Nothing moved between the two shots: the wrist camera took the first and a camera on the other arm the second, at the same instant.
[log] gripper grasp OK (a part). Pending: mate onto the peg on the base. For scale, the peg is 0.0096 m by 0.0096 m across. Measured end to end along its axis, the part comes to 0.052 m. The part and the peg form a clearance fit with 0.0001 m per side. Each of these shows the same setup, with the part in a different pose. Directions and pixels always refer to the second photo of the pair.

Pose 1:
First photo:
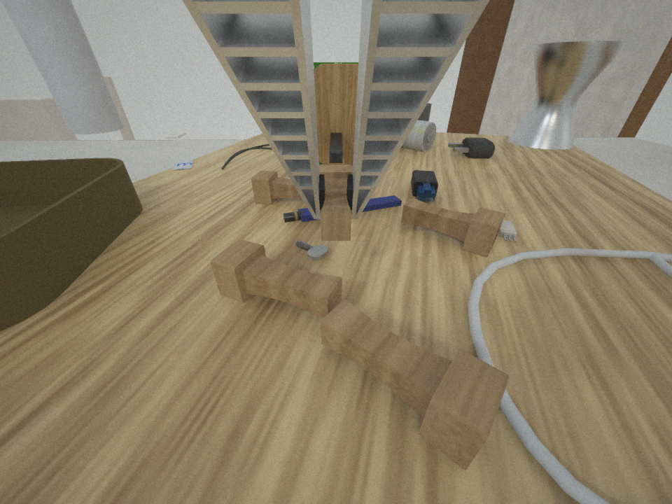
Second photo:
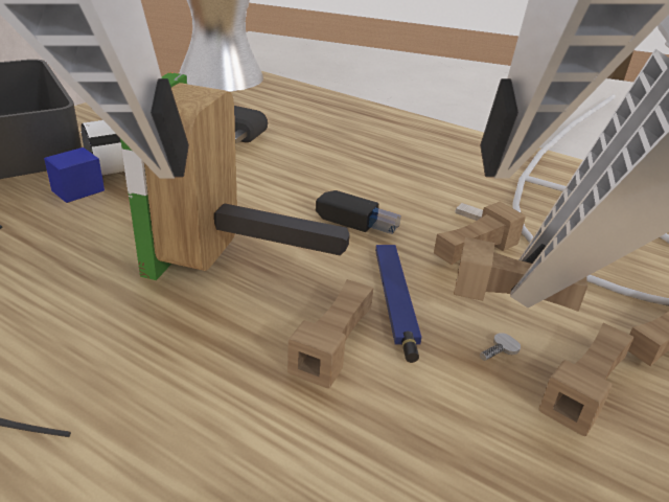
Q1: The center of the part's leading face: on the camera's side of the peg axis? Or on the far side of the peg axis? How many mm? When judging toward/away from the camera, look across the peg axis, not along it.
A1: 0.0 mm
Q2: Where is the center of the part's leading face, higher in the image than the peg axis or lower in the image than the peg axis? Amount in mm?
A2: 0.0 mm
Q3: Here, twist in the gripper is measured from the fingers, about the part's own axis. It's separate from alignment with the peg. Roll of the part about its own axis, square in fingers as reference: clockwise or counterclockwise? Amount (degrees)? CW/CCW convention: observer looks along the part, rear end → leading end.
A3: 0°
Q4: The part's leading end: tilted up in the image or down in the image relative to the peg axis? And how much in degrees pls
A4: 0°
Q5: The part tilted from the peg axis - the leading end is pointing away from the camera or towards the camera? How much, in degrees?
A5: 0°
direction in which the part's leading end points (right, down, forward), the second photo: [-0.96, -0.20, 0.20]

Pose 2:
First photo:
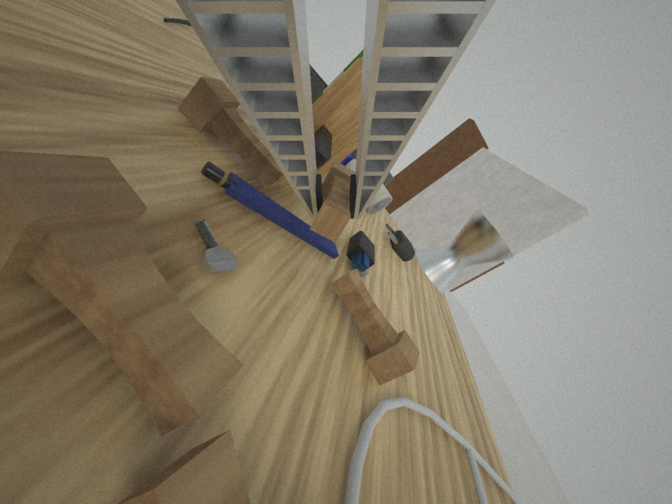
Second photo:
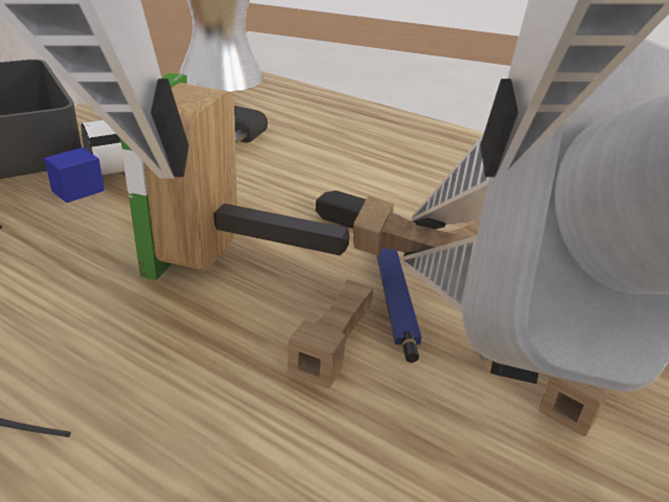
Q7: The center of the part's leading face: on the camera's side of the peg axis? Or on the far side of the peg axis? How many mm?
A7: 16.0 mm to the far side
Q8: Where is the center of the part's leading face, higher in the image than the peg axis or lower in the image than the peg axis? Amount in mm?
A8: 10.7 mm higher
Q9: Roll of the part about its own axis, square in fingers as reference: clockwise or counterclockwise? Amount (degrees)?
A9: 27° clockwise
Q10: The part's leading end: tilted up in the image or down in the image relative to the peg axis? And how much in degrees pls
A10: 6° up
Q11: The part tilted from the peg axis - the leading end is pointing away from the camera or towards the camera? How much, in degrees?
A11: 4° away
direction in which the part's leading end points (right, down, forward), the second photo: [-0.92, -0.30, 0.26]

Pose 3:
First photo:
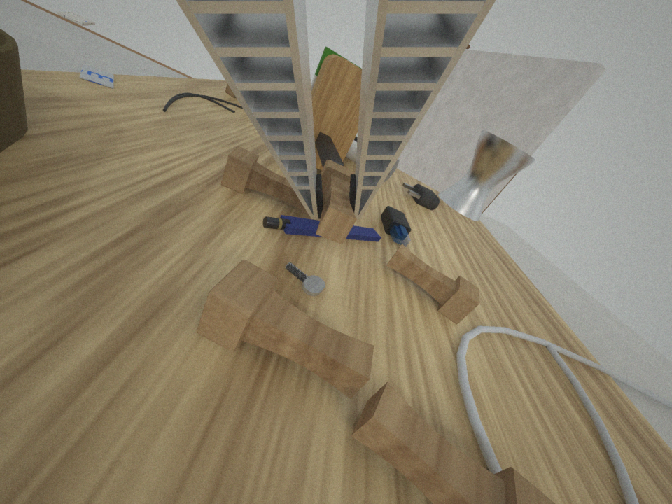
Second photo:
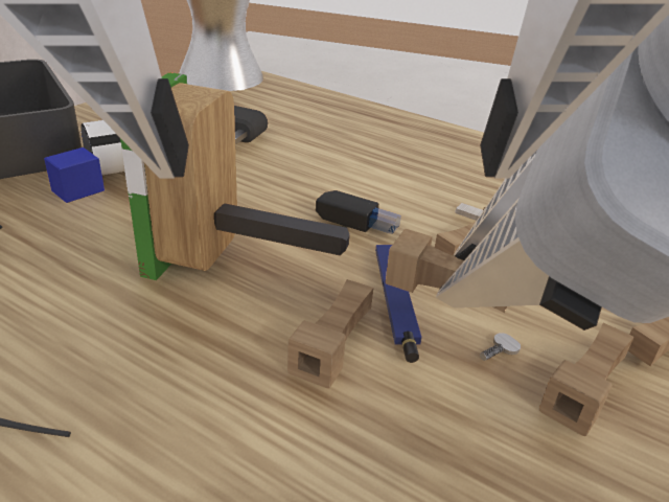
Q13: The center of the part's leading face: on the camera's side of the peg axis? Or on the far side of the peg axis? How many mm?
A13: 3.1 mm to the camera's side
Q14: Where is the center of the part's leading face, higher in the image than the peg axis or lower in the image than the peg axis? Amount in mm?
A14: 1.5 mm lower
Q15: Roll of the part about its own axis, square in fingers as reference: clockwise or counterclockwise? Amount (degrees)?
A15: 25° clockwise
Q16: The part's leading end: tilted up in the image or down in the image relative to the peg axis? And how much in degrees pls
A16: 6° up
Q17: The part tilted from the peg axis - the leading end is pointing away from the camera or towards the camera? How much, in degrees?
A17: 8° away
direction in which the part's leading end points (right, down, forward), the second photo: [-0.90, -0.29, 0.33]

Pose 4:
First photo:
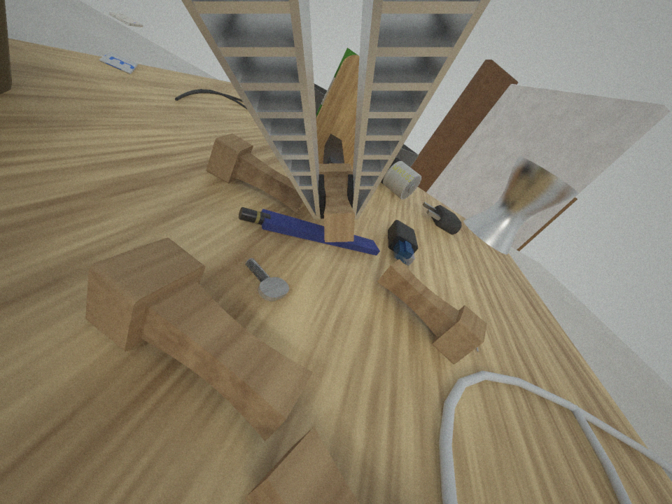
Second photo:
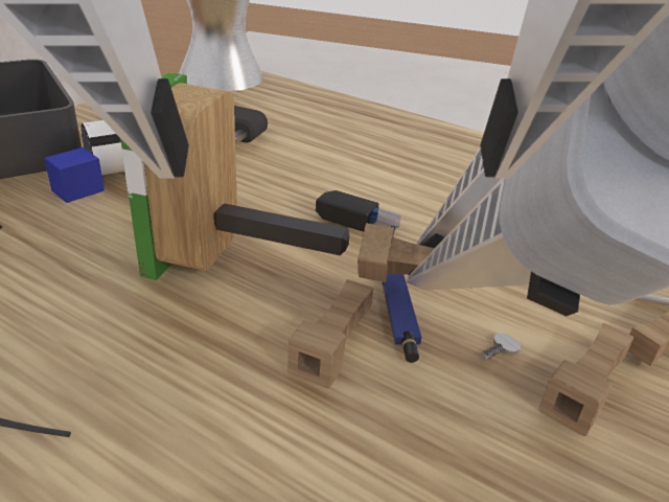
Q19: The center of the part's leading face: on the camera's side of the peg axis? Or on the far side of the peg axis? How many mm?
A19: 4.2 mm to the far side
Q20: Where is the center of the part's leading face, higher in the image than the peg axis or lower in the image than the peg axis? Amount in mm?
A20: 2.3 mm lower
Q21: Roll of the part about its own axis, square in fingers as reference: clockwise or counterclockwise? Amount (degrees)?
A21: 0°
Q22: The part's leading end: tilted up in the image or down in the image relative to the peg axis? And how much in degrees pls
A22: 2° down
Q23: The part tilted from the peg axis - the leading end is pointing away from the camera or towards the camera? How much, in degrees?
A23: 2° towards
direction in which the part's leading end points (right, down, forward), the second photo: [-0.97, -0.17, 0.16]

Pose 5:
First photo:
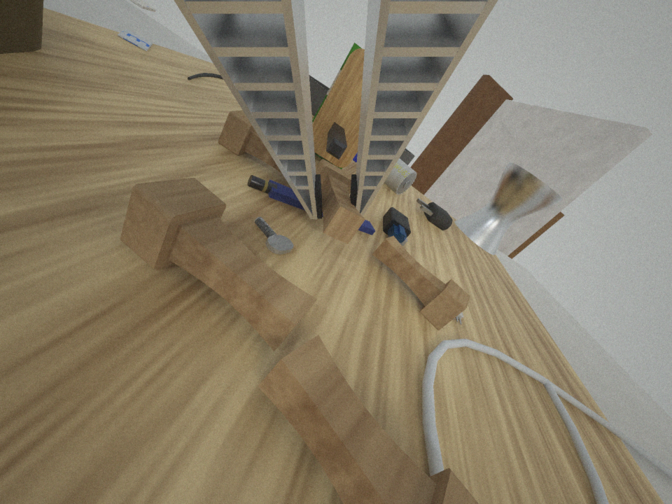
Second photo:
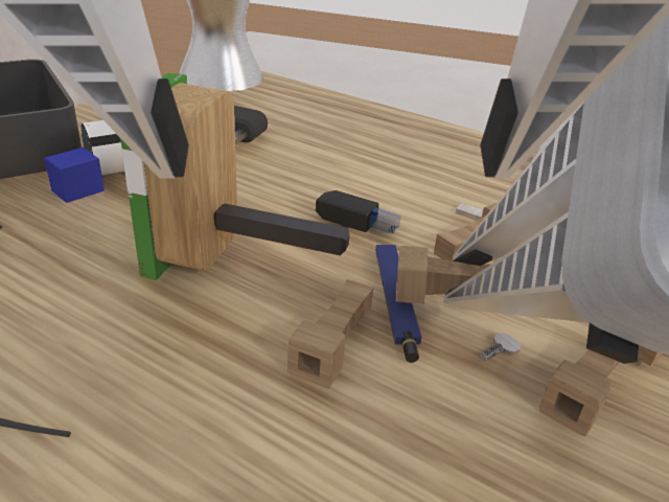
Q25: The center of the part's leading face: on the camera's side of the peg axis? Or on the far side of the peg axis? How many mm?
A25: 8.9 mm to the far side
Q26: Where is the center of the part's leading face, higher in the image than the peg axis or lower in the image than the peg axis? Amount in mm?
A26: 9.1 mm lower
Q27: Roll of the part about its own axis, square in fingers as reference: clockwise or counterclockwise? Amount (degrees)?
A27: 31° clockwise
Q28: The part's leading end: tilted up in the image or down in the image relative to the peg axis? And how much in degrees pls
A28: 7° down
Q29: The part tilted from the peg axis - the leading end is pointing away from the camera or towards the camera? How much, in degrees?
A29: 4° towards
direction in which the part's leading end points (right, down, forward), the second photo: [-0.99, -0.08, 0.13]

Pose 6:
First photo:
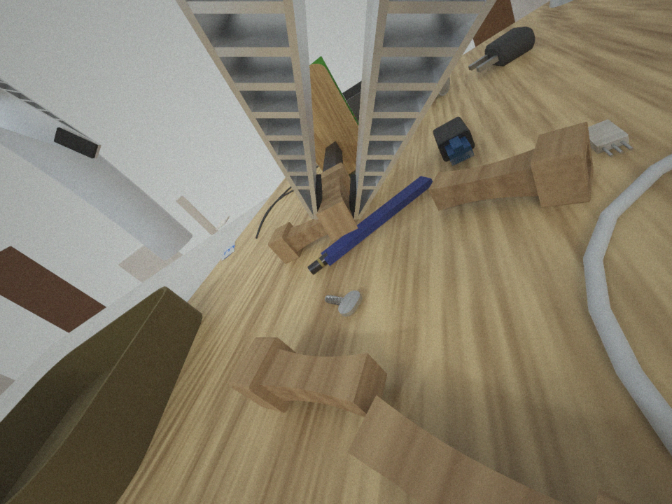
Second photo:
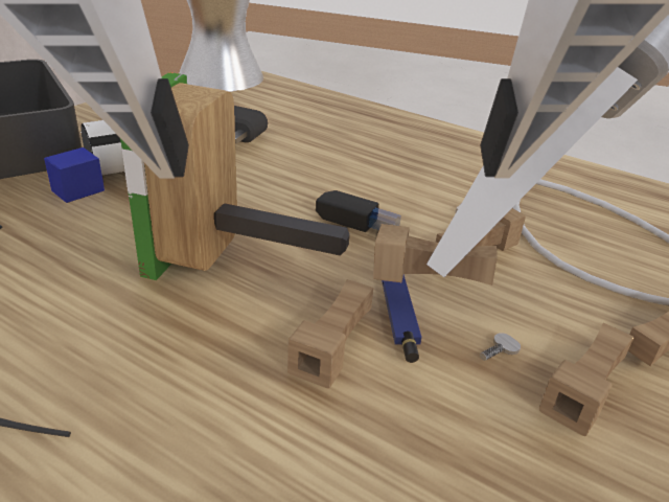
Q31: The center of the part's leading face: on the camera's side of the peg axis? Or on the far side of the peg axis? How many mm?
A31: 0.8 mm to the far side
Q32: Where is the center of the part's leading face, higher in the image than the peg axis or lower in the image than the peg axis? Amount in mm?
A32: 1.1 mm lower
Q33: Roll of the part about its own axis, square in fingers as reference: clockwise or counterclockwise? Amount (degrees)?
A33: 28° counterclockwise
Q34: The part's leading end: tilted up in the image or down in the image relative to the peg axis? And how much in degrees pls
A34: 5° down
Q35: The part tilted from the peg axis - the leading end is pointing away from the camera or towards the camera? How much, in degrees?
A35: 1° towards
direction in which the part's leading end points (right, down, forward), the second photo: [-0.98, -0.12, 0.17]
